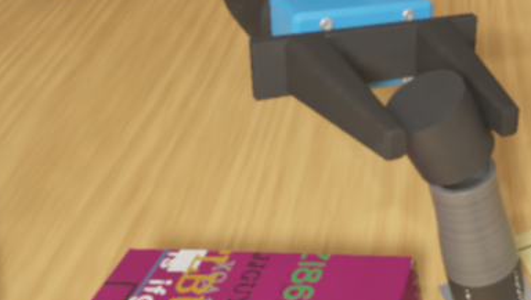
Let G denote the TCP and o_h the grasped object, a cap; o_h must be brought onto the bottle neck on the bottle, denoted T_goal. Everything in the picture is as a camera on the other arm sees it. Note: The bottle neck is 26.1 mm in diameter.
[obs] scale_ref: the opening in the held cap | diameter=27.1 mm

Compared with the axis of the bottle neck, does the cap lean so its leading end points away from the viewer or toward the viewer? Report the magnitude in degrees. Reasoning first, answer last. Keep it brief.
Leading end at x=456, y=153
20 mm back along its center line: x=432, y=115
If it were straight, that would be at x=446, y=107
The difference has a component of 2.7 px toward the viewer
At about 1.55 px/mm, that's 2.7 / 1.55 = 1.7 mm
Its back end leans asin(1.7 / 20) = 5° that way, so its leading end points away from the viewer
Final answer: away, 5°
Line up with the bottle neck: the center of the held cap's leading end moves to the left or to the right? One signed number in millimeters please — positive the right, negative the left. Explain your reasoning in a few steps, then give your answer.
Leading end at x=456, y=153, bottle neck at x=461, y=171
Gap along the axis ≈ 8.2 mm
Pushed straight on, it lands at x=460, y=171
Its miss has a component of 0.7 px to the left
Scale that way ≈ 2.75 px/mm
Offset = 0.7 / 2.75 = 0.3 mm
Final answer: 0.3
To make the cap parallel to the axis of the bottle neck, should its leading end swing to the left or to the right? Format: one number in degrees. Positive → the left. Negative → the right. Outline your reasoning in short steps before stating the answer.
Leading end at x=456, y=153
20 mm back along its center line: x=432, y=115
If it were straight, that would be at x=446, y=107
The difference has a component of 14.8 px to the left
At about 2.91 px/mm, that's 14.8 / 2.91 = 5.1 mm
Its back end leans asin(5.1 / 20) = 15° that way, so its leading end points to the right
Final answer: 15
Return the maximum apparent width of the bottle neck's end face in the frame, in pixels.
69 px
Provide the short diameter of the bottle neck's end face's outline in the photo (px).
40 px
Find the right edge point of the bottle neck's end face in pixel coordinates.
x=494, y=163
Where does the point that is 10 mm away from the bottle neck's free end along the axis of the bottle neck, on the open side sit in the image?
x=456, y=149
